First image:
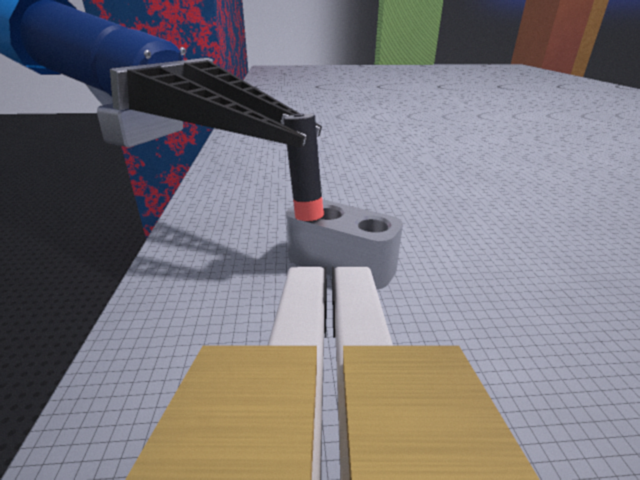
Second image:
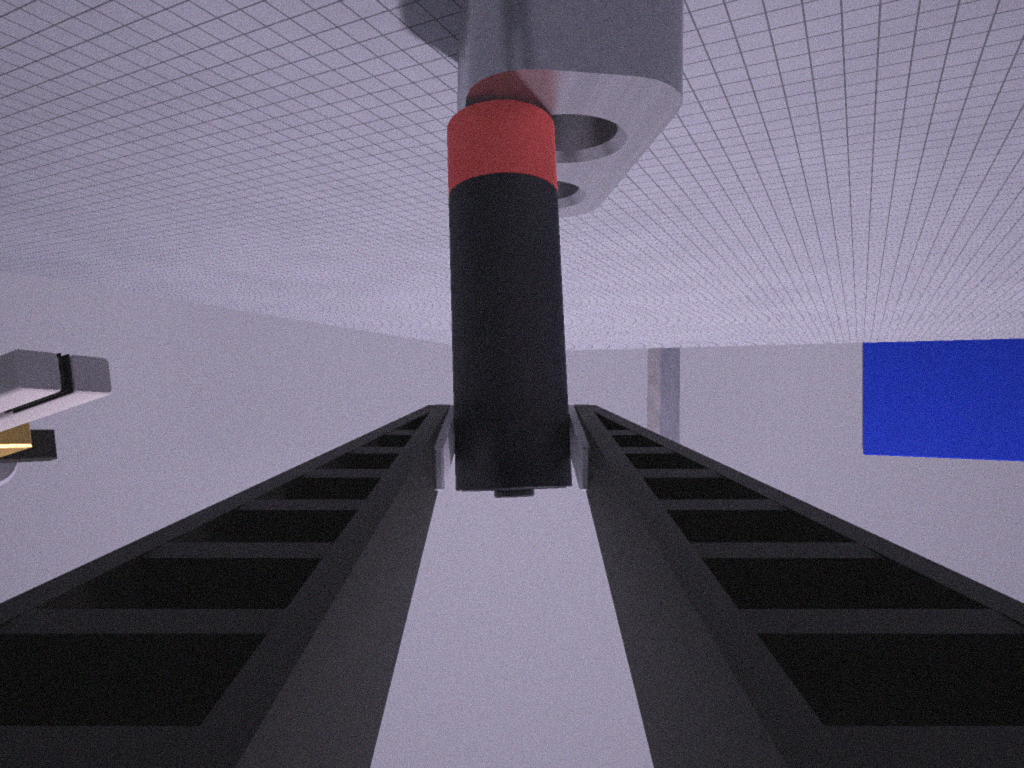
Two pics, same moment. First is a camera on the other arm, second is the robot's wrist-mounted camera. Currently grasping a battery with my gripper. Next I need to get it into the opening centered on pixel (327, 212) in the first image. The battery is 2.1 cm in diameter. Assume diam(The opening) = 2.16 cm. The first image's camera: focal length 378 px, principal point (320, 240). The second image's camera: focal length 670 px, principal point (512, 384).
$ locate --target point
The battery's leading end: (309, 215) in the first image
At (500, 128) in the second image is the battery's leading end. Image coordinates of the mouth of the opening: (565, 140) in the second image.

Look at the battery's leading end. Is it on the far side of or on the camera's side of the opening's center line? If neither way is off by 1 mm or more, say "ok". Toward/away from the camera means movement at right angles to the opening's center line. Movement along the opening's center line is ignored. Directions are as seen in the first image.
Camera's side
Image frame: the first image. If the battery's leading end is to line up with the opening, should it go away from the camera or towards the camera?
Away
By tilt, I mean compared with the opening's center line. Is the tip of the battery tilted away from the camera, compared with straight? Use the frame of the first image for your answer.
No
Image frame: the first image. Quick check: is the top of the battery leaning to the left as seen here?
Yes.
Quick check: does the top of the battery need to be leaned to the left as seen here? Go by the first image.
No.
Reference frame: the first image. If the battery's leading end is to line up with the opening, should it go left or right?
Right
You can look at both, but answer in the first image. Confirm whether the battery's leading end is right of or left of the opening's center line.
Left
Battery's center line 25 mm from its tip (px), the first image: (305, 182)
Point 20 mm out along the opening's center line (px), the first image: (327, 187)
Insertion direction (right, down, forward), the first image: [-0.01, 0.86, 0.51]
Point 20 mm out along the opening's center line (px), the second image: (564, 235)
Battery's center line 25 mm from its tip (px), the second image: (505, 250)
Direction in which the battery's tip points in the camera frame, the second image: [-0.04, -0.99, 0.15]
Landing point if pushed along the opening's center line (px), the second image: (500, 121)
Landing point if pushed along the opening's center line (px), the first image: (309, 217)
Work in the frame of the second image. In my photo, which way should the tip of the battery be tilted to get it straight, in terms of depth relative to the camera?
Toward the camera
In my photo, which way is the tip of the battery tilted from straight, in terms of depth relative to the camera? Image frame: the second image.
Away from the camera
